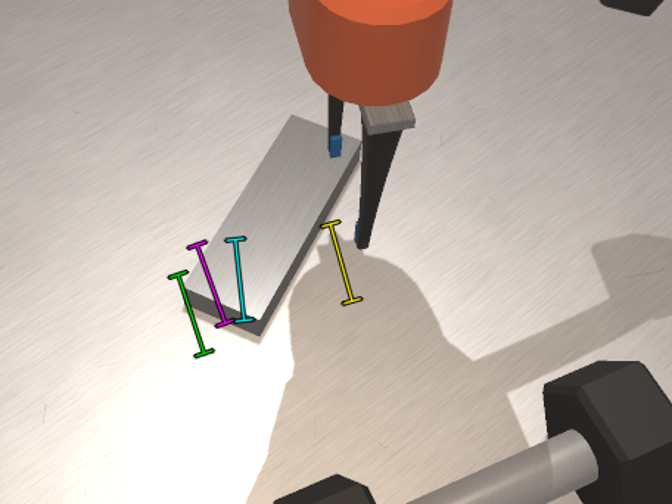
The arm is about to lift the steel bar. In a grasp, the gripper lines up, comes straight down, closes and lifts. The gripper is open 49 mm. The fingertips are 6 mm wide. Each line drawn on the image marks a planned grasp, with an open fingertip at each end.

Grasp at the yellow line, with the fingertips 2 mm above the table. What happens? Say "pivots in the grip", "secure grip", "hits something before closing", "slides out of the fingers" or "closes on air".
hits something before closing
